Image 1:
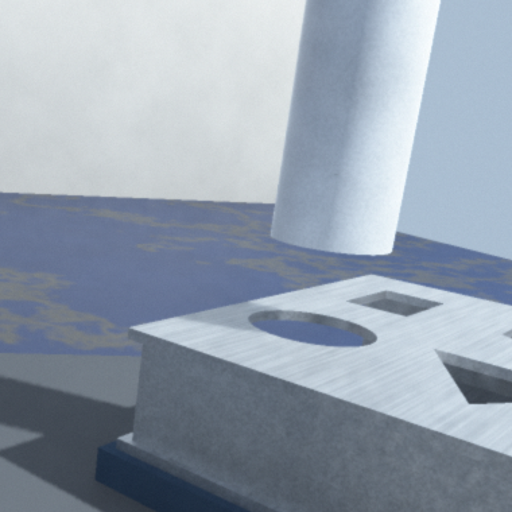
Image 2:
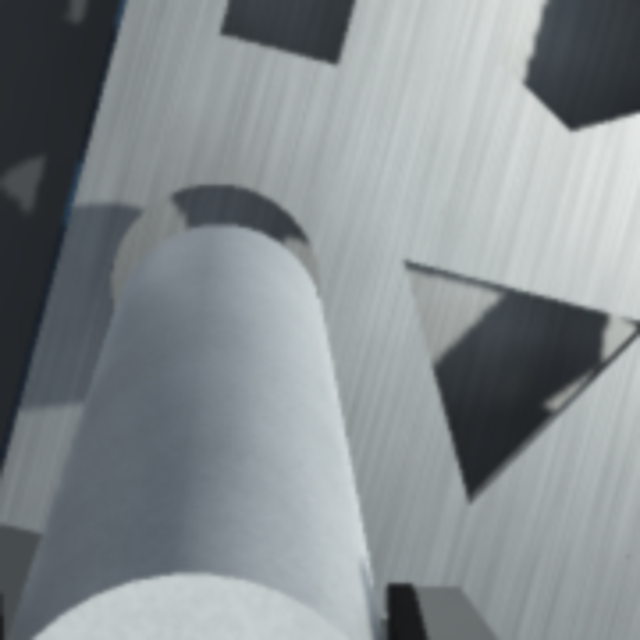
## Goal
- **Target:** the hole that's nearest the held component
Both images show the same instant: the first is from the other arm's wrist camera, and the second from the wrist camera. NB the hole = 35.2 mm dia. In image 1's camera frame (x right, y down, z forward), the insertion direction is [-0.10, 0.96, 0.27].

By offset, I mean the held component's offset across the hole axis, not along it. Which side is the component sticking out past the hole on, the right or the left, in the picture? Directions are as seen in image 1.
right
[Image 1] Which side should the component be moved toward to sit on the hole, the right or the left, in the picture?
left
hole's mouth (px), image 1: (311, 327)
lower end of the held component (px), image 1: (330, 242)
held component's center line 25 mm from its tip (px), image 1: (346, 147)
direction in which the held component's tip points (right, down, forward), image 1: [-0.10, 0.96, 0.27]
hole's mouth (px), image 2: (215, 288)
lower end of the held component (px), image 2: (218, 328)
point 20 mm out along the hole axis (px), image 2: (212, 320)
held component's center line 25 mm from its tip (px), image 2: (215, 380)
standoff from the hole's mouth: 24 mm
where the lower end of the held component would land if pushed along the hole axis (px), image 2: (221, 289)
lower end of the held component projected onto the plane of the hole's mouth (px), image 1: (315, 328)
